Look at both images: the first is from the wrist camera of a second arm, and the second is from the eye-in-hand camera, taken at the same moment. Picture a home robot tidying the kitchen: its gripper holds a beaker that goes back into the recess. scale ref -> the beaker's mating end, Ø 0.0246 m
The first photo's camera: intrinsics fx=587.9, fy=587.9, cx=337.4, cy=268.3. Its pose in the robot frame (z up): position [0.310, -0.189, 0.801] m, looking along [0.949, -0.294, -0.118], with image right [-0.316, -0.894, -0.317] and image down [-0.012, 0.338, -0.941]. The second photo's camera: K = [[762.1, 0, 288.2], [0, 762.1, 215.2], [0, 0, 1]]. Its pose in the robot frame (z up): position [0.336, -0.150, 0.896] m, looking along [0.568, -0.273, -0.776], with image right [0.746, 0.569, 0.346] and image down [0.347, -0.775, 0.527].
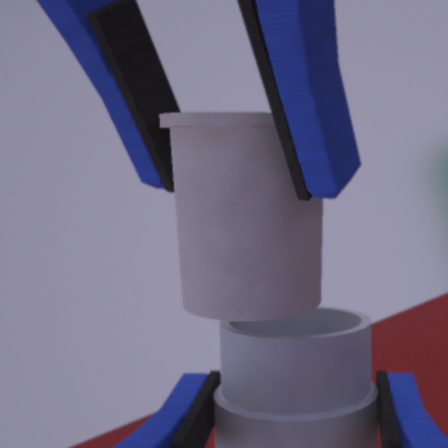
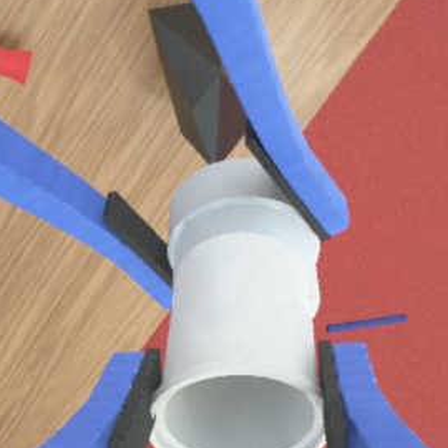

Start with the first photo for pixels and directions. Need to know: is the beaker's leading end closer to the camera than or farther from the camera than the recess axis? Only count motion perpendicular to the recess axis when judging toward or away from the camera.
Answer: closer
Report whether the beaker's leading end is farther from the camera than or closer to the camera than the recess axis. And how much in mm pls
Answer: 11.5 mm closer
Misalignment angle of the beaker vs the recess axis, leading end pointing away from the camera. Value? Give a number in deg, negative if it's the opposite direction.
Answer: +4
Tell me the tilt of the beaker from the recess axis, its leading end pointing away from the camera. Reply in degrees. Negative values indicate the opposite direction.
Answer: +4
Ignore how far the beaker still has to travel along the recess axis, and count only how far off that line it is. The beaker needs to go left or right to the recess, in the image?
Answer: Right
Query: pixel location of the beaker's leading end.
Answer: [252, 301]
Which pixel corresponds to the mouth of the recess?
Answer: [296, 320]
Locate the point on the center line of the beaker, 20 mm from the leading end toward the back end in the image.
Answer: [250, 190]
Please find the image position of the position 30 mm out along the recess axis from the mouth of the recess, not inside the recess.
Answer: [294, 170]
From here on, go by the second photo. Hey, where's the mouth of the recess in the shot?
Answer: [246, 303]
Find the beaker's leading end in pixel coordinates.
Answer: [242, 281]
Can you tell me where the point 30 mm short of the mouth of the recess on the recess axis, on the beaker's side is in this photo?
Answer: [252, 433]
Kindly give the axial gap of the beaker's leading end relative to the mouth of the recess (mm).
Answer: 6.2
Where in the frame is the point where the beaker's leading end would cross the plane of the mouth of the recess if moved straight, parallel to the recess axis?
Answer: [241, 257]
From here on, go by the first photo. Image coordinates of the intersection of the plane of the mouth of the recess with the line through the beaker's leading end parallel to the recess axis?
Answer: [253, 334]
